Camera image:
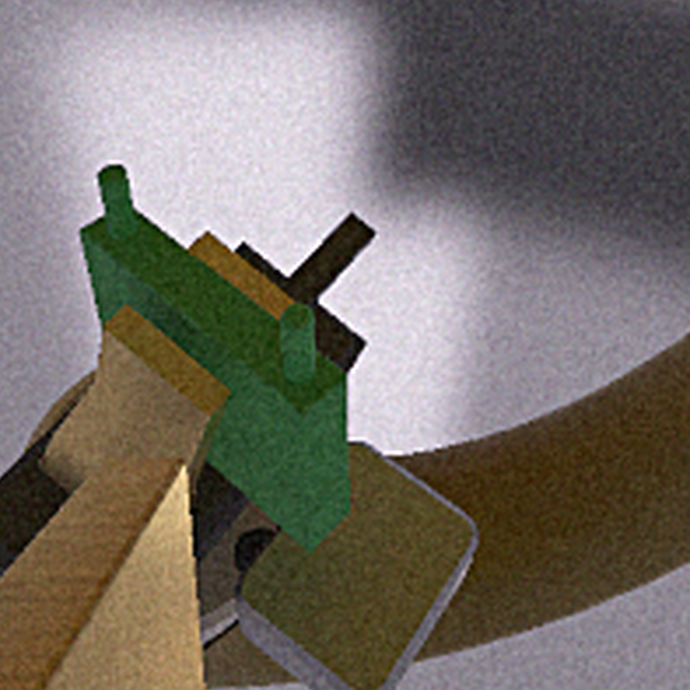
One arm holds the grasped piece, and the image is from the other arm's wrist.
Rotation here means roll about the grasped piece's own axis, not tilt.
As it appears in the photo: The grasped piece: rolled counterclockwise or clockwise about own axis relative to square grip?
Clockwise
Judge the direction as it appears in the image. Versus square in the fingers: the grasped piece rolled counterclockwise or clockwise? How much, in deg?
6° clockwise
